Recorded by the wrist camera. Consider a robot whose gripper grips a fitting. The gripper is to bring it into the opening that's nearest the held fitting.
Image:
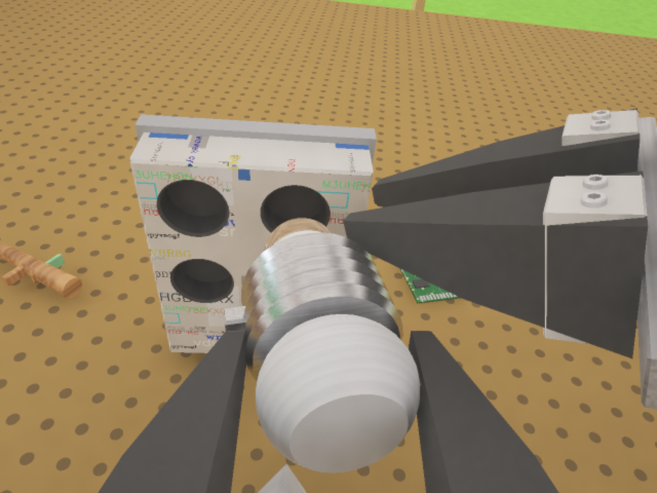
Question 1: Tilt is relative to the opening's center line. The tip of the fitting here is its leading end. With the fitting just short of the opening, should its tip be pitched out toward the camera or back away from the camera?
Out toward the camera

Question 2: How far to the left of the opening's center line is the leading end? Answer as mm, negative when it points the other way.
-1.7

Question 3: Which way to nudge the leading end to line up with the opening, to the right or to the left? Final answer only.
left

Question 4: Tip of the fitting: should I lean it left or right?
Right.

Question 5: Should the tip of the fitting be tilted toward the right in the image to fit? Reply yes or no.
yes

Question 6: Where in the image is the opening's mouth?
(295, 214)

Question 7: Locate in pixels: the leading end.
(299, 246)

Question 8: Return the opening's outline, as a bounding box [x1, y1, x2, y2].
[263, 187, 327, 239]

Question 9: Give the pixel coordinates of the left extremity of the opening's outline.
(262, 213)

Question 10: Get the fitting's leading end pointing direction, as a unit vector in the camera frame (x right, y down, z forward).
[-0.19, -0.54, 0.82]

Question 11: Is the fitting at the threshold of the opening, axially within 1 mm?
no

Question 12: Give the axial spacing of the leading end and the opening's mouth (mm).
17.5 mm

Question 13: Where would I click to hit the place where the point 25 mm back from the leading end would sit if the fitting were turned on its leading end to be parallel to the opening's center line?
(298, 303)

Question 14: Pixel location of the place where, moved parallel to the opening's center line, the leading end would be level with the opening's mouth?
(300, 214)

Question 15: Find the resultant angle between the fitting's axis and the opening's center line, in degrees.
12.0°
